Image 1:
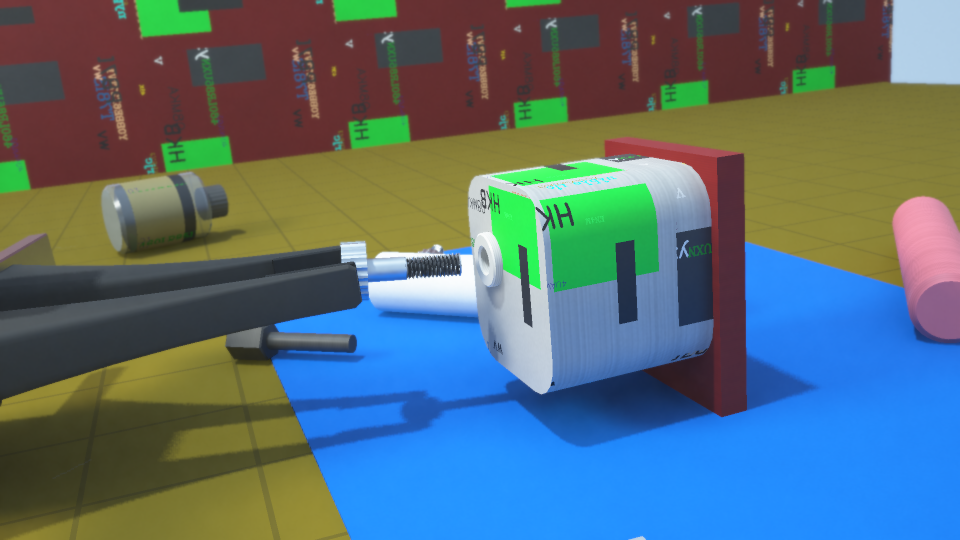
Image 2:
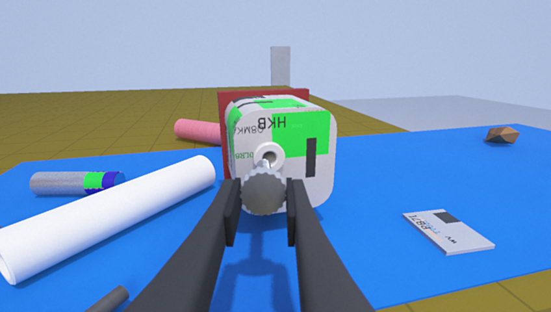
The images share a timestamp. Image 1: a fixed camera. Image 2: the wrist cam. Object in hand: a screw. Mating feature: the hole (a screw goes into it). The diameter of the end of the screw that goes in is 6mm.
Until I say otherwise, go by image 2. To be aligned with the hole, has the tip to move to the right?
Yes
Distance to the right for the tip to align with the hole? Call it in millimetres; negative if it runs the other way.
4
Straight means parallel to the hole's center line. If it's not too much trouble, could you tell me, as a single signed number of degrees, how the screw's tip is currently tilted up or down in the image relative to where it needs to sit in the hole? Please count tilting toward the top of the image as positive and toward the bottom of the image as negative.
-3°
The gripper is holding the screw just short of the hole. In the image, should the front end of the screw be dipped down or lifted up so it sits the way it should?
up
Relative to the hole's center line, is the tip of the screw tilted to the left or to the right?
Right
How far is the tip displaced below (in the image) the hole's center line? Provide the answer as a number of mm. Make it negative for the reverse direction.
1
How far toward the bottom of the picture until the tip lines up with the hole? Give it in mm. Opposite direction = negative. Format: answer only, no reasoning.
-1
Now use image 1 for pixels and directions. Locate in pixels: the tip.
(460, 264)
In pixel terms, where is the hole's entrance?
(483, 260)
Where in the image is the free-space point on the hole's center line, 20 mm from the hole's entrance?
(405, 274)
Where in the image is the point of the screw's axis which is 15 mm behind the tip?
(399, 268)
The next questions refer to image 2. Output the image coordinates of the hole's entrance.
(269, 158)
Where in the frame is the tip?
(263, 165)
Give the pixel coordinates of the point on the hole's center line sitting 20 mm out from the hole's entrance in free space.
(282, 177)
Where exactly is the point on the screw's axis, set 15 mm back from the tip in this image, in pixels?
(263, 178)
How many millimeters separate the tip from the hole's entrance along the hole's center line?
5 mm
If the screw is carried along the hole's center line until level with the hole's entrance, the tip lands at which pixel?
(261, 161)
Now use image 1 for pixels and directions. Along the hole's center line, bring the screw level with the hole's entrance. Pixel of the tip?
(478, 261)
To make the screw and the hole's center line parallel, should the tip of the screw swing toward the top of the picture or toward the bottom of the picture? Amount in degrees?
7° up
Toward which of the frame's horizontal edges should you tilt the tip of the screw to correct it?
Toward the top edge
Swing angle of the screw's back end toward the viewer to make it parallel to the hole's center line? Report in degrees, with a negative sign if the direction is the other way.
11
